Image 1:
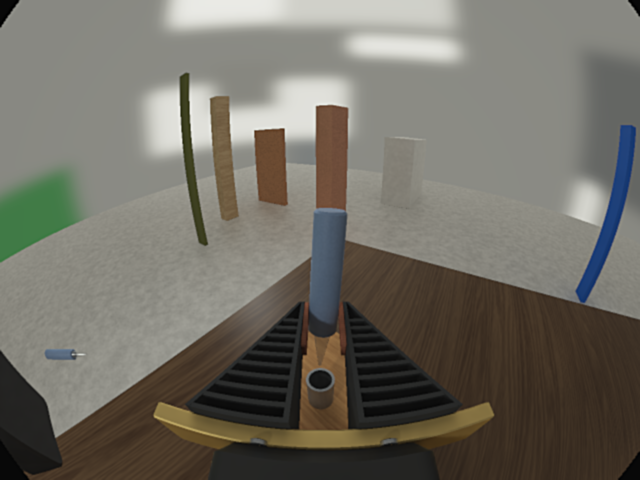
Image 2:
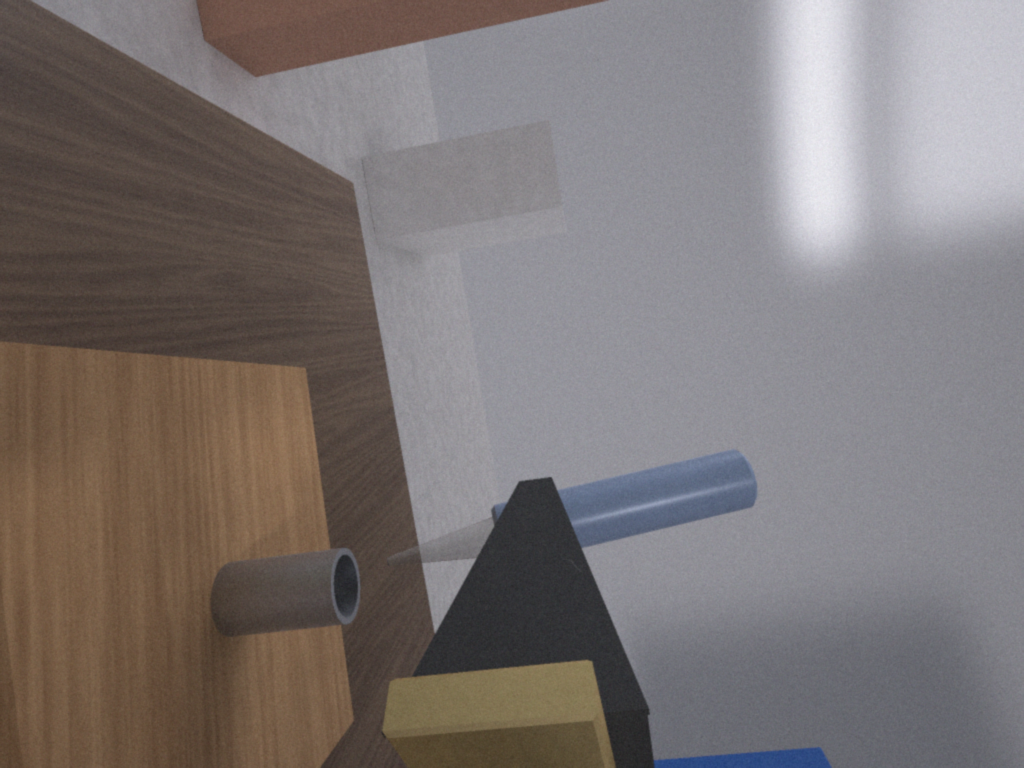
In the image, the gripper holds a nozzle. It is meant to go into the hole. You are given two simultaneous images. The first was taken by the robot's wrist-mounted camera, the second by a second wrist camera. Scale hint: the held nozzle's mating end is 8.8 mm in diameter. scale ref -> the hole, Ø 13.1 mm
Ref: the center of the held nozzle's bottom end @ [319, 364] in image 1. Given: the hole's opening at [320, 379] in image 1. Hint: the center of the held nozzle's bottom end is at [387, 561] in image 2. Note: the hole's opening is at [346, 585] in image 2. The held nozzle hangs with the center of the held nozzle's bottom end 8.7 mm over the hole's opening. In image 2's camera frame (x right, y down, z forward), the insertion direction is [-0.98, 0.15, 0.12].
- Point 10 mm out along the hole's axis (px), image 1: [320, 370]
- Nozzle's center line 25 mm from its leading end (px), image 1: [322, 329]
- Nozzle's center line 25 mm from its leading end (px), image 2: [498, 535]
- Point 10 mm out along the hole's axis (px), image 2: [390, 580]
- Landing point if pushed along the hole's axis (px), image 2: [350, 566]
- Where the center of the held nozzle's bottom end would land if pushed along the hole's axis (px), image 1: [319, 372]
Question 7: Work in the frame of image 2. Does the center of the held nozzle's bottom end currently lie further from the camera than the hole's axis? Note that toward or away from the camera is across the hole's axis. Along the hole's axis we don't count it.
Yes
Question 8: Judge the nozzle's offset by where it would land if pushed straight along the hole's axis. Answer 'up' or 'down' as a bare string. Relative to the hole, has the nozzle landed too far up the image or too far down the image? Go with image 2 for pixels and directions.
up
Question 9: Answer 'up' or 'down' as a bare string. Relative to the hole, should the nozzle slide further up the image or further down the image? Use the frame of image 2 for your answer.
down
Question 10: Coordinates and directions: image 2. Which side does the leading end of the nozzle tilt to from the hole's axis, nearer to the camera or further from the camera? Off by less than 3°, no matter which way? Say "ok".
Nearer
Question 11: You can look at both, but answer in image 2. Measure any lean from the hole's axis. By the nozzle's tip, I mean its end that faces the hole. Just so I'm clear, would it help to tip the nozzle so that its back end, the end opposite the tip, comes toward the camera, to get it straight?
Yes
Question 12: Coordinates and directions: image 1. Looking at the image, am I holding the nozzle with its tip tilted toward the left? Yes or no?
Yes
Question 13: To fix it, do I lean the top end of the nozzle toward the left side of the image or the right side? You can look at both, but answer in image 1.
Left side
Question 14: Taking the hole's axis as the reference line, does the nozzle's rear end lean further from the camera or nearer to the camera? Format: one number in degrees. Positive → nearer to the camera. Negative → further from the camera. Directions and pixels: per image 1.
-11
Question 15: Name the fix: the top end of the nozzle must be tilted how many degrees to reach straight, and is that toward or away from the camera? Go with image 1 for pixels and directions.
11 degrees toward the camera
